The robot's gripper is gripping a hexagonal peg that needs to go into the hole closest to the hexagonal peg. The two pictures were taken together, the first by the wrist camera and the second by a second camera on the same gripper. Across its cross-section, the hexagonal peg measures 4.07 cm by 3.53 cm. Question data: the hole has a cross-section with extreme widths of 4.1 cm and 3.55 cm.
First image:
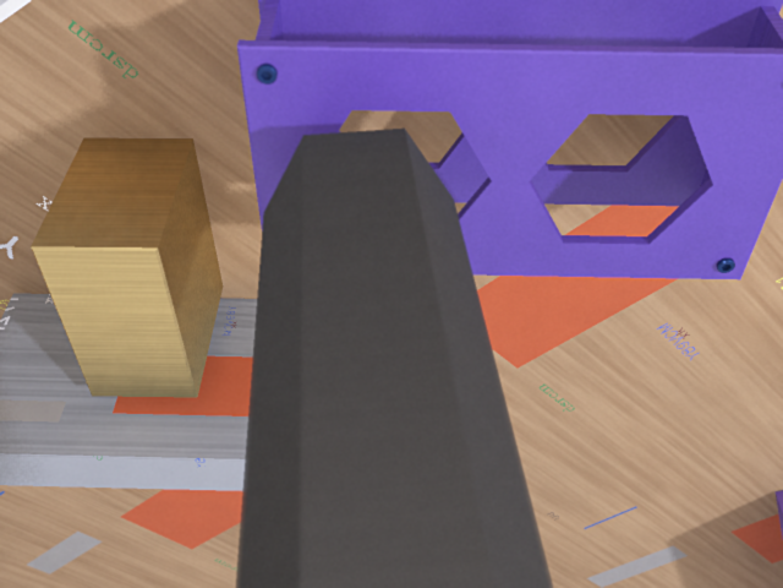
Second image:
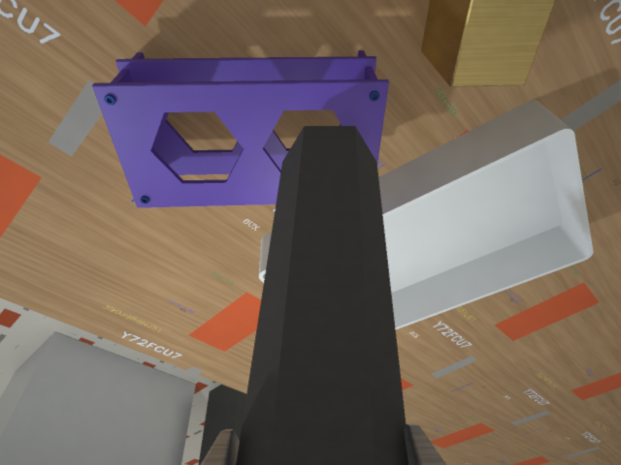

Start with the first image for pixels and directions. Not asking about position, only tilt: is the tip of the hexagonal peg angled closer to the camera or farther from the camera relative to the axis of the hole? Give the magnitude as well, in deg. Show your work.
Tip at (358, 202)
50 mm back along its center line: (373, 363)
If it were straight, that would be at (345, 385)
The difference has a component of 20.7 px closer to the camera
At about 3.78 px/mm, that's 20.7 / 3.78 = 5.5 mm
Its back end leans asin(5.5 / 50) = 6° that way, so its tip points farther from the camera
Final answer: farther, 6 degrees
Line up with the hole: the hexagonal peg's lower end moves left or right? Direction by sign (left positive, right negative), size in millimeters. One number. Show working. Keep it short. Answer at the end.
Tip at (358, 202), hole at (399, 179)
Gap along the axis ≈ 9.4 mm
Pushed straight in, it lands at (360, 176)
Its miss has a component of 39.2 px left
Scale that way ≈ 4.49 px/mm
Offset = 39.2 / 4.49 = 8.7 mm
Final answer: -8.7
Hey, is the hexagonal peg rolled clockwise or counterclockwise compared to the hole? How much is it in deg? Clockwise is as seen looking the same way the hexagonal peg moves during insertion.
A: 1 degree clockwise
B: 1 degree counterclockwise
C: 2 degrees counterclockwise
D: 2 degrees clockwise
C
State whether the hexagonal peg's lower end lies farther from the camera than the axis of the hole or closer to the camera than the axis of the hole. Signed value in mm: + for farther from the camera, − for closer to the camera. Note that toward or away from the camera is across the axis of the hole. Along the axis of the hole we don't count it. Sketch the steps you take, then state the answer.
The first image: tip at (358, 202), hole at (399, 179)
The second image: tip at (329, 160), hole at (308, 147)
Let g be the gap along the axis, d the offset away from the first image's camera, and s the offset to the right in the first image
s ≈ -8.7 mm
In the first image it looks 5.0 mm out along the axis: 0.6 g + 0.8 d + 0.03 s = 5.0
In the second image it looks 6.0 mm out along the axis: 0.49 g - 0.86 d - 0.11 s = 6.0
Solving: g = 9.4 mm, d = -0.5 mm
Final answer: -0.5
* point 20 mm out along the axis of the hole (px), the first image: (398, 238)
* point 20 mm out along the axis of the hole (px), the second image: (310, 172)
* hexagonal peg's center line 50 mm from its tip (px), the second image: (327, 248)
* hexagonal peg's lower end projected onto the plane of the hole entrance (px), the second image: (327, 149)
